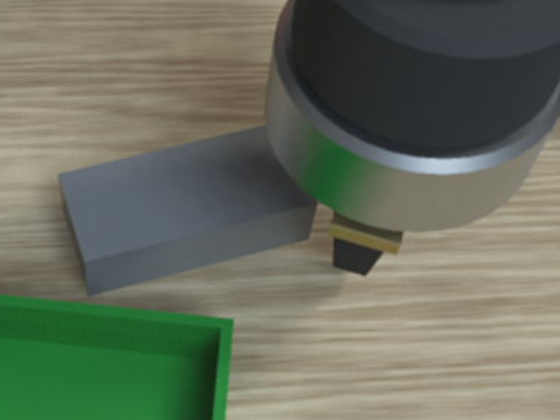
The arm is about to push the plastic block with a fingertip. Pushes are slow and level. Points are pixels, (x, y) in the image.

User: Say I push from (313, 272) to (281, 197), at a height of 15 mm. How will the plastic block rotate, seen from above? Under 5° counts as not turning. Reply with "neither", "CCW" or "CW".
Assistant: CCW

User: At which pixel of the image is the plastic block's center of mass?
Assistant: (186, 207)

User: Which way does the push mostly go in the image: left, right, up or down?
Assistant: up
